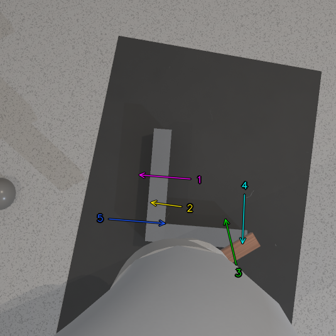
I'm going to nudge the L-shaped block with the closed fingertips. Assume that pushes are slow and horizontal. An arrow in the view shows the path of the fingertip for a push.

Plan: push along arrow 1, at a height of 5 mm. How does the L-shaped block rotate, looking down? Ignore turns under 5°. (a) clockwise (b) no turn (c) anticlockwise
c
